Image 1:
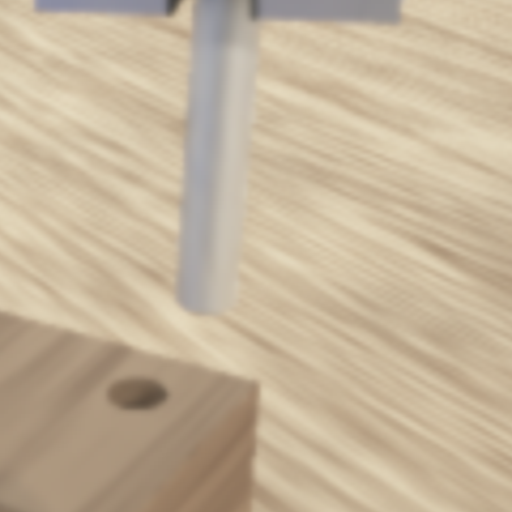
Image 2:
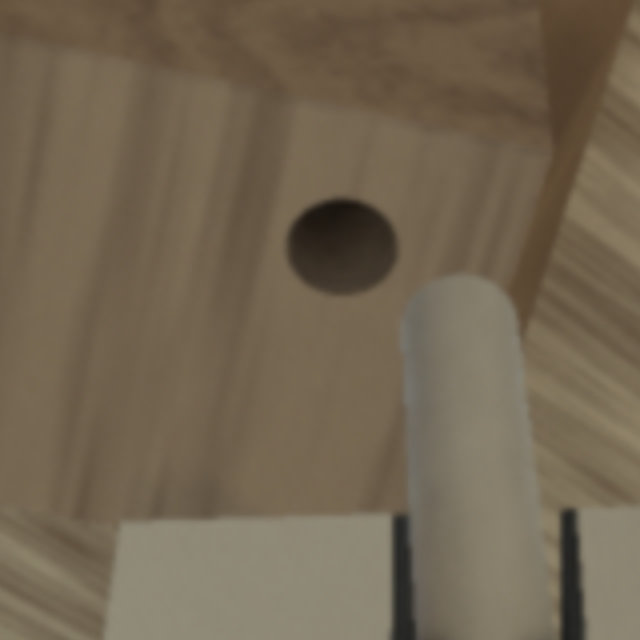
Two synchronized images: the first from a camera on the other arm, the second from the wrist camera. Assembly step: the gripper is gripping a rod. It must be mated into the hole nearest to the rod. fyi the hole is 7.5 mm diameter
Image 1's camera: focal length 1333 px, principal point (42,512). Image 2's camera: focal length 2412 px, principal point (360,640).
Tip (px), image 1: (204,306)
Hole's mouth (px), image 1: (136,393)
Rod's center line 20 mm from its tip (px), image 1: (218,133)
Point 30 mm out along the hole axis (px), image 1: (138,155)
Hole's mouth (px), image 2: (341,247)
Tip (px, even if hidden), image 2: (459,320)
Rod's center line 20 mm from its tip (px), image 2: (472,495)
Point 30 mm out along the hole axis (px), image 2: (333,526)
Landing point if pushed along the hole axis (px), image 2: (455,221)
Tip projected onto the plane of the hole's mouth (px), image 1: (201,393)
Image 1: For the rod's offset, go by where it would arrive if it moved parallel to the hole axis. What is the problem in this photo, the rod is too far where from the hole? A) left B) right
B
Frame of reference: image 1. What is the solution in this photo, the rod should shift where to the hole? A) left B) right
A
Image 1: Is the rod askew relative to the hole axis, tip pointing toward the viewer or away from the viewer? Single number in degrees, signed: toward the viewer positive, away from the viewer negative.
4
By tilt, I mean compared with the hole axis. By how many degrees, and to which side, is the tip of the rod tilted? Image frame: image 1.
2° to the left
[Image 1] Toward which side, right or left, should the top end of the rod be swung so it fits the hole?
left
